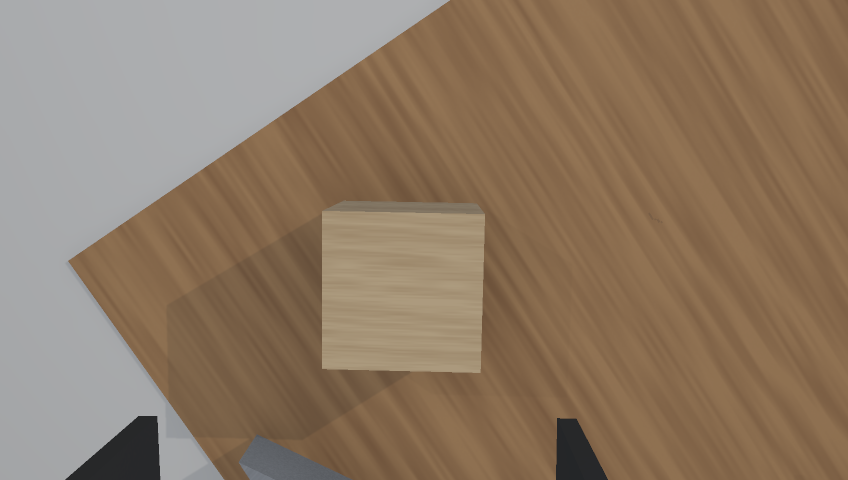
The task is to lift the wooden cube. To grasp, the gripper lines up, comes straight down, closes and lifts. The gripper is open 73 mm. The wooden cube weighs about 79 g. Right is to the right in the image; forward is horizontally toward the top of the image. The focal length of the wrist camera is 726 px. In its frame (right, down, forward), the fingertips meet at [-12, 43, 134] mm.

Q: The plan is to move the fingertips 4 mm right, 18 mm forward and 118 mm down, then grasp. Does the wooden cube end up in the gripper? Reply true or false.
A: true

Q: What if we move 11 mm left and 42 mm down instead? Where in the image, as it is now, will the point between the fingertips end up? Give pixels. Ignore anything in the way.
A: [330, 397]
